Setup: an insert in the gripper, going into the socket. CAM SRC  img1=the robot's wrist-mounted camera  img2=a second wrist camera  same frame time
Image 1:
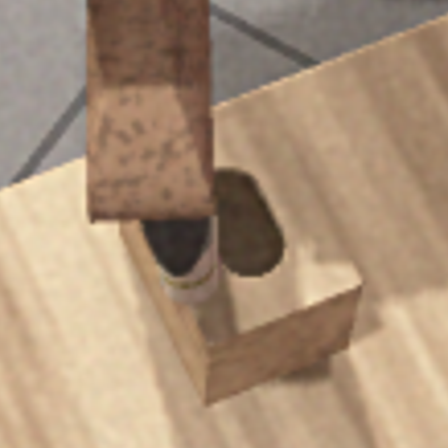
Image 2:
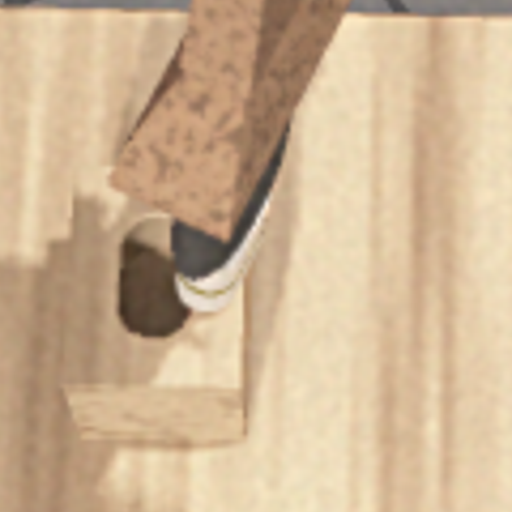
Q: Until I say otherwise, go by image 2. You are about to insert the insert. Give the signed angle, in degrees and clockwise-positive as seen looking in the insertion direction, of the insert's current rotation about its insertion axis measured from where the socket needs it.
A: +23°

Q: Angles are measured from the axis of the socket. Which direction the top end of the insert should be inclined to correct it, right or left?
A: It should be inclined to the left.

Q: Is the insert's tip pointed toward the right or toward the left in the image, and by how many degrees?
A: Toward the left, 6°

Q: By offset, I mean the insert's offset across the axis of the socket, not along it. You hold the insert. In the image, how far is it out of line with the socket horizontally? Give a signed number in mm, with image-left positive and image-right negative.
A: -5.5 mm

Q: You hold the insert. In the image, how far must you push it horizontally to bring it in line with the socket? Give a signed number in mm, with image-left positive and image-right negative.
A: +5.5 mm
